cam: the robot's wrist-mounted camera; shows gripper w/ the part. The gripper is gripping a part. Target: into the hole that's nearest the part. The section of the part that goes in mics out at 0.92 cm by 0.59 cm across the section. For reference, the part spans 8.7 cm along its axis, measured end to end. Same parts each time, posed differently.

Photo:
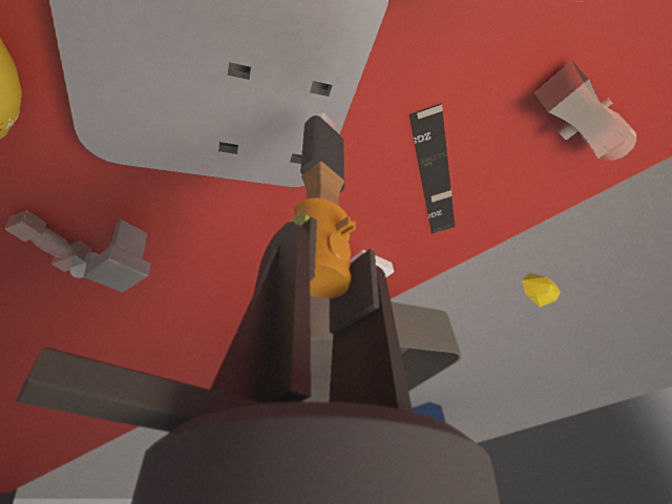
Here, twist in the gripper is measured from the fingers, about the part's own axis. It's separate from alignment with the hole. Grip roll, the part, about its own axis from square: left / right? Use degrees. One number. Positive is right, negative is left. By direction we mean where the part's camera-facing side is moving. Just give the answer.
9
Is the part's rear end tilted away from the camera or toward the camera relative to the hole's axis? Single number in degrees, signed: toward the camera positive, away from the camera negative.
4
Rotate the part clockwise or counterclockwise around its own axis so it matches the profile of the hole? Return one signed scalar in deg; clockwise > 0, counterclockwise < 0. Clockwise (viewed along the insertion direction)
-30
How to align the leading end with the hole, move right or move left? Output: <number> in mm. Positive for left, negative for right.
-1.4
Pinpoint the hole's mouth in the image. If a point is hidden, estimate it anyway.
(321,88)
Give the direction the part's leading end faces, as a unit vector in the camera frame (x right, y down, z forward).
[0.00, -0.77, 0.64]

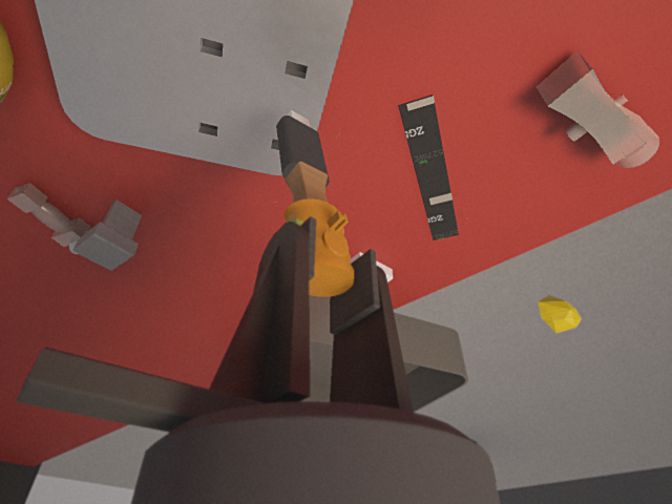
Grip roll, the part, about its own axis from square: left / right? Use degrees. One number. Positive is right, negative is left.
0
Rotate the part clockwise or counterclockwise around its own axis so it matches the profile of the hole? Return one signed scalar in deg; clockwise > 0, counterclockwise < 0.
-23
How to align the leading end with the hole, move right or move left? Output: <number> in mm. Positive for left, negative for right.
2.5
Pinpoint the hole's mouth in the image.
(296,69)
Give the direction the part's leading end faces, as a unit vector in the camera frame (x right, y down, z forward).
[-0.16, -0.77, 0.62]

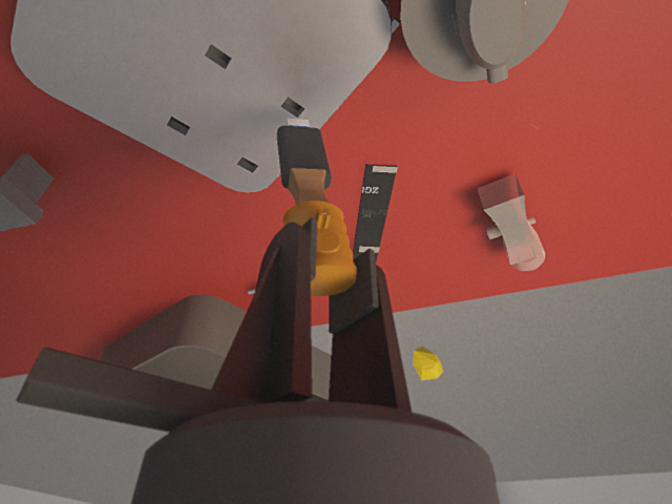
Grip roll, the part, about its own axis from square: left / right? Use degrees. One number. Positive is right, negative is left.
-28
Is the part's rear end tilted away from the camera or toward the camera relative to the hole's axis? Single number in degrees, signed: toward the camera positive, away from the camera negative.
3
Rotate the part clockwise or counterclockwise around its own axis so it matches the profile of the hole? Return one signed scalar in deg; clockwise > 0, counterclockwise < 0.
28
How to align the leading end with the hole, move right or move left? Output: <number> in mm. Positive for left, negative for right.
2.7
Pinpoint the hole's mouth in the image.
(292,107)
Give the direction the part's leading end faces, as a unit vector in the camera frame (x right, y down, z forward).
[-0.16, -0.75, 0.64]
